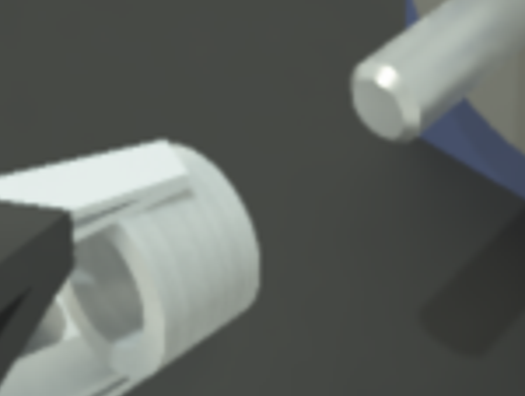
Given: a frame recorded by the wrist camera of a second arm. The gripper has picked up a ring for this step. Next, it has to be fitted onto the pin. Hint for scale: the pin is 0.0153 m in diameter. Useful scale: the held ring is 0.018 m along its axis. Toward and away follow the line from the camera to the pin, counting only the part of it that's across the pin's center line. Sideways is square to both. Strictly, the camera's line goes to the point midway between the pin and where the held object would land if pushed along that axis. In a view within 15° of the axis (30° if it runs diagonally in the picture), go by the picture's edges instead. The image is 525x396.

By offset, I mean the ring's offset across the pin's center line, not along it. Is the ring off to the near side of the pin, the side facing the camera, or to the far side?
far
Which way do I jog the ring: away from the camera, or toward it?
toward
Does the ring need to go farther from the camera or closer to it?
Closer to the camera, by 5.6 mm.
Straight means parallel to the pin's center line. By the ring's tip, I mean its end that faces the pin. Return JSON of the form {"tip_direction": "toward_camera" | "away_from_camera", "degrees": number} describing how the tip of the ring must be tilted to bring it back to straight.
{"tip_direction": "toward_camera", "degrees": 6.5}
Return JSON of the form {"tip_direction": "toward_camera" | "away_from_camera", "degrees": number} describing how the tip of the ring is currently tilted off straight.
{"tip_direction": "away_from_camera", "degrees": 6.5}
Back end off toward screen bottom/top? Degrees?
Toward screen top, 5.3°
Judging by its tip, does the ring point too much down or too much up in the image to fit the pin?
down
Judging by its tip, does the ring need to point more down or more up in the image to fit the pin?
up
